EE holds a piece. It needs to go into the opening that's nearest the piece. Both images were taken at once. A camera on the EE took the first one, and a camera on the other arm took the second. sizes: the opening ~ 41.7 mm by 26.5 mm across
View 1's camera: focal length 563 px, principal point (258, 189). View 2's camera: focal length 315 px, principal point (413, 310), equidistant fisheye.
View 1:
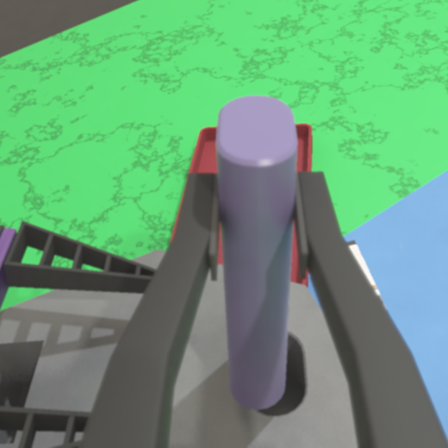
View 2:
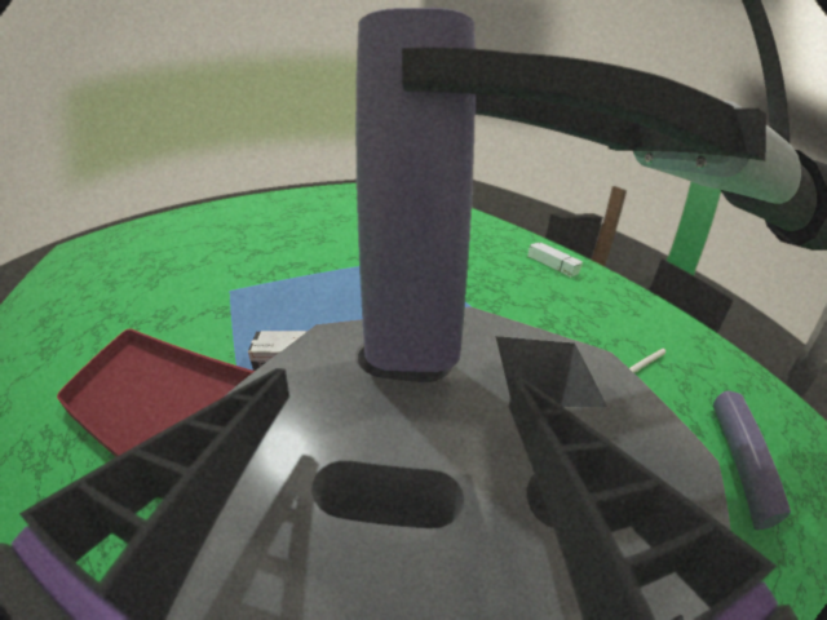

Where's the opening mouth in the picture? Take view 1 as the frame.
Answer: (275, 370)
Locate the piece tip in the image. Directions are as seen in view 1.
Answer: (257, 370)
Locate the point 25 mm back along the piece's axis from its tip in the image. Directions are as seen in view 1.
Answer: (257, 335)
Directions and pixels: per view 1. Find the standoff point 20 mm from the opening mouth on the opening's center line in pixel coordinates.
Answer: (271, 347)
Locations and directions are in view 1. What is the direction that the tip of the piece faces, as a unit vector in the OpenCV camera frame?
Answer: [0.00, 0.78, 0.62]
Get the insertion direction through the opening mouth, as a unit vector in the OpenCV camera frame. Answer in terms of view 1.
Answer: [0.11, 0.72, 0.68]
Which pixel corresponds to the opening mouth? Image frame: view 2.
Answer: (404, 357)
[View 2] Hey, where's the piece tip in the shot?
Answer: (412, 355)
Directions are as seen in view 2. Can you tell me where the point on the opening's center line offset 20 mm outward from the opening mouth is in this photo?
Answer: (407, 320)
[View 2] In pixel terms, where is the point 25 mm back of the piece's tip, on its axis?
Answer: (413, 299)
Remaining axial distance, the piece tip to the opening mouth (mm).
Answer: 8.0 mm
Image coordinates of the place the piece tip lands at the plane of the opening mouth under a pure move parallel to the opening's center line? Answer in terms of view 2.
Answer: (411, 370)
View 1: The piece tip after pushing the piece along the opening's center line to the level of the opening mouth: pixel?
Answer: (259, 378)
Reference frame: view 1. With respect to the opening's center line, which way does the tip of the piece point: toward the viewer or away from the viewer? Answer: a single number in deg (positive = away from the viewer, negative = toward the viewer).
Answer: -4
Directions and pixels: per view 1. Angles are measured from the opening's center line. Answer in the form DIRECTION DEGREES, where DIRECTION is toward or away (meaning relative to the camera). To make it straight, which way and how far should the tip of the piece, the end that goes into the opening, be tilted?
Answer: away 4
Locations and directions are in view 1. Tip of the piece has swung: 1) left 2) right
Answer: 1
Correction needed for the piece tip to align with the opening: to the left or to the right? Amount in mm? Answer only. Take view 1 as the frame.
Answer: 8.0 mm right
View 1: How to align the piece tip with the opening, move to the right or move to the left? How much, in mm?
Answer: 8.0 mm right
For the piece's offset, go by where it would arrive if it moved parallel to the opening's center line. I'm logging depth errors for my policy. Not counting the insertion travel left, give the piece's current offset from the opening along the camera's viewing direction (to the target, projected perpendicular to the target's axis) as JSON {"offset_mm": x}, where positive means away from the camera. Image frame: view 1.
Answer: {"offset_mm": -2.3}
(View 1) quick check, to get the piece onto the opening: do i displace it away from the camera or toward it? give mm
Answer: away from the camera, 2.3 mm
